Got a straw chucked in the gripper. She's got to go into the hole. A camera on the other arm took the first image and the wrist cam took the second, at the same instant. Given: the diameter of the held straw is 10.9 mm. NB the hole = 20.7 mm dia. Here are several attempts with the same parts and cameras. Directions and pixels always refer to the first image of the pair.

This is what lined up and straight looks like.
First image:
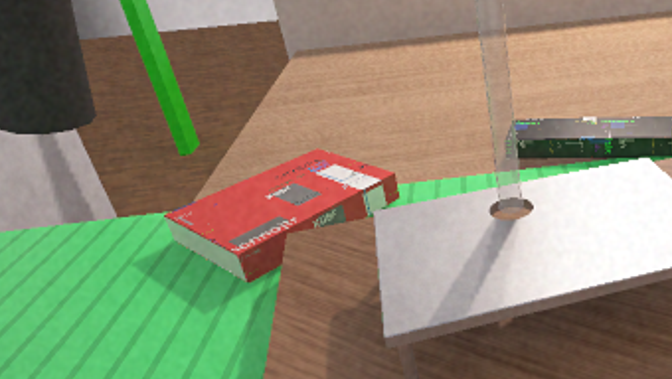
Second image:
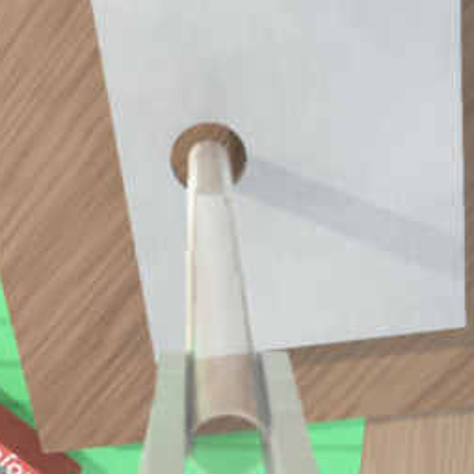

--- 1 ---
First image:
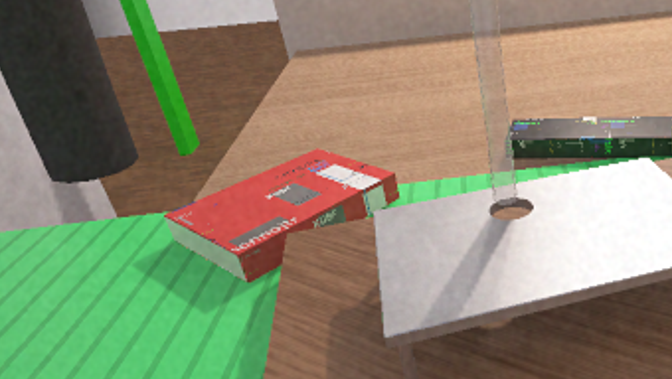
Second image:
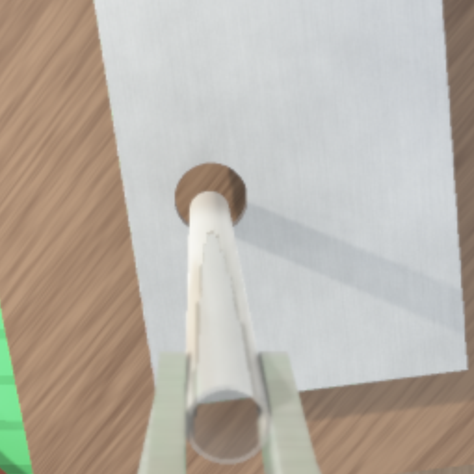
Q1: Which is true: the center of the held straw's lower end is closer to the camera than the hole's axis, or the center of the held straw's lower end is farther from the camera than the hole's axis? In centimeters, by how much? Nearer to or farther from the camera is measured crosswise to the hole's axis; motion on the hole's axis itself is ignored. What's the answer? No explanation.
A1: 0.05 cm farther
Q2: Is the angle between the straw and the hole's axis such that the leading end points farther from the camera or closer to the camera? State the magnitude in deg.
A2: 0°
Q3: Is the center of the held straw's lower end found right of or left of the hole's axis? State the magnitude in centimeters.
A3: 0.22 cm left

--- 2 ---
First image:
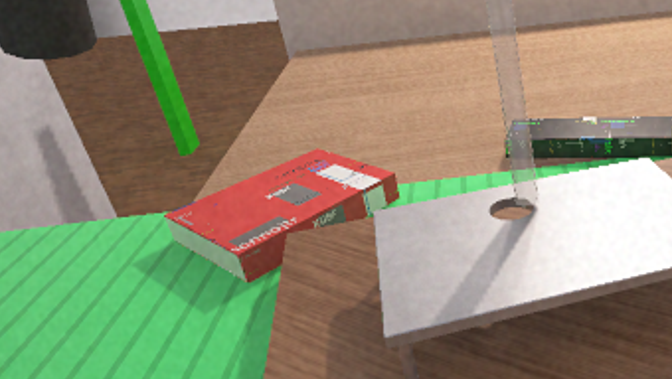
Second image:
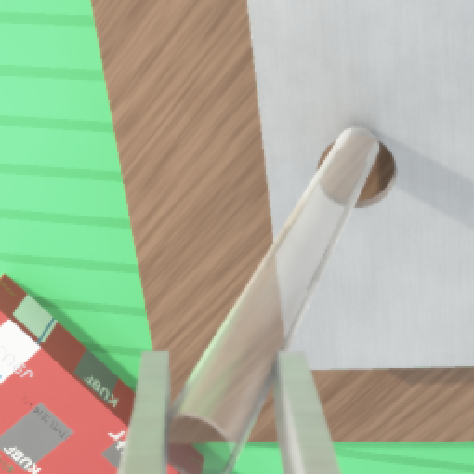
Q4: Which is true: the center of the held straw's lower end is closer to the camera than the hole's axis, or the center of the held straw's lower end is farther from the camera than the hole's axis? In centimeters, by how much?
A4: 0.08 cm farther
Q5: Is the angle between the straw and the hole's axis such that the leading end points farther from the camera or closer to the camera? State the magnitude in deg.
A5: 11° closer
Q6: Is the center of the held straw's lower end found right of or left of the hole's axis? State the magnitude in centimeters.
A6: 0.77 cm right
